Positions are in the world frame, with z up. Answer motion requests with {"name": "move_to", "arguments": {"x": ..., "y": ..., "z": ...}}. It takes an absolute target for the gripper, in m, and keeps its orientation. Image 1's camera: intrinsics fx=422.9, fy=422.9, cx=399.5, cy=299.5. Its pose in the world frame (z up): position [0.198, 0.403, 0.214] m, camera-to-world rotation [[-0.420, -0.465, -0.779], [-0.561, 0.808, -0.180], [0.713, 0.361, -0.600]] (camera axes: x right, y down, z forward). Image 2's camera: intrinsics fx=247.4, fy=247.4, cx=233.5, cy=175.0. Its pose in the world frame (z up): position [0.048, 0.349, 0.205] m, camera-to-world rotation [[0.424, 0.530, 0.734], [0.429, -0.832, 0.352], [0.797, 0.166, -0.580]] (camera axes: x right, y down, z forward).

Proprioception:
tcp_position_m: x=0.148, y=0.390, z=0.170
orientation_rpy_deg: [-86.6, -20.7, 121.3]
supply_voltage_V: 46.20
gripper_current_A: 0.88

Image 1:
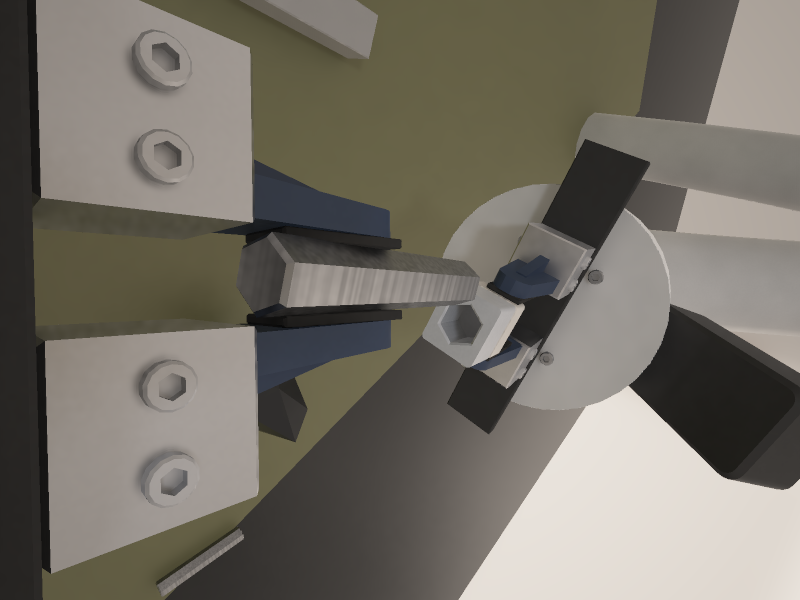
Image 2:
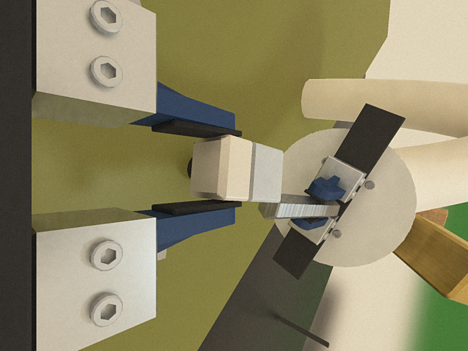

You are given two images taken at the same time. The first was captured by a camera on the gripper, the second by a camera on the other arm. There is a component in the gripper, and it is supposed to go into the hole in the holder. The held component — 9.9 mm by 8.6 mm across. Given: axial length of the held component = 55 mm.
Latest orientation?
[-86.6, -20.7, 121.3]
